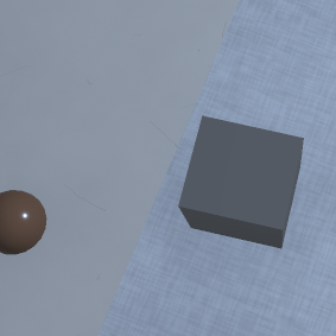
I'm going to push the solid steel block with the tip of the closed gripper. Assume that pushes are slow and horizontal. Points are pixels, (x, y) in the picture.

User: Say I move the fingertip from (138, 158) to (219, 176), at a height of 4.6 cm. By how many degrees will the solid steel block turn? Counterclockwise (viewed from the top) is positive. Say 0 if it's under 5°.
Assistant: 0
